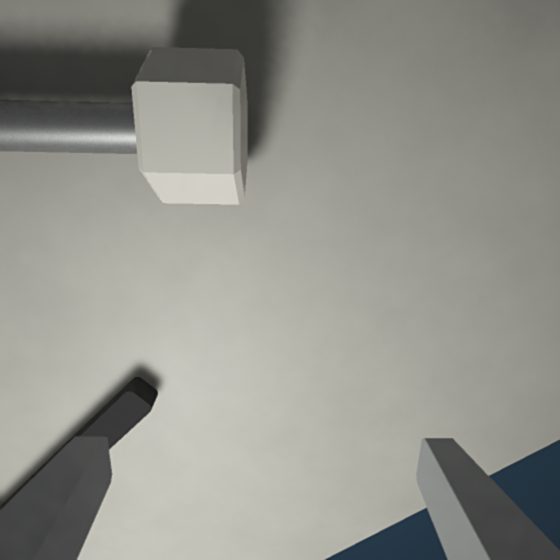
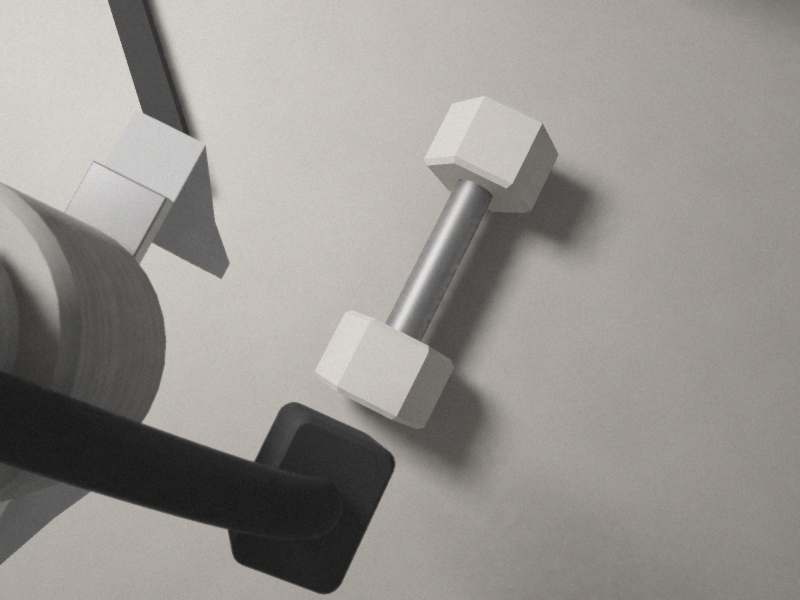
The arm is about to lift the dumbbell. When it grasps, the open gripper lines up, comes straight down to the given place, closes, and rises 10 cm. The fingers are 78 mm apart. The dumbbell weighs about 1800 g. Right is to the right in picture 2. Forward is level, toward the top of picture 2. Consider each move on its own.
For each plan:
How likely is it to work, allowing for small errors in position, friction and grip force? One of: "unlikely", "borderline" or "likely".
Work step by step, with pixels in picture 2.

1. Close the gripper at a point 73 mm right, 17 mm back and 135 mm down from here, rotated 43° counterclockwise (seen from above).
Open fingertips: [343, 329] and [380, 457]
Their height above the table: 33 mm
Way in: a finger hits the dumbbell at [353, 324].
Answer: unlikely

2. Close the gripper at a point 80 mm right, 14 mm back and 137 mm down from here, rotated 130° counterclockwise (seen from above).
Open fingertips: [309, 403] and [436, 372]
Their height above the table: 31 mm
Way in: a finger hits the dumbbell at [436, 360].
Answer: unlikely
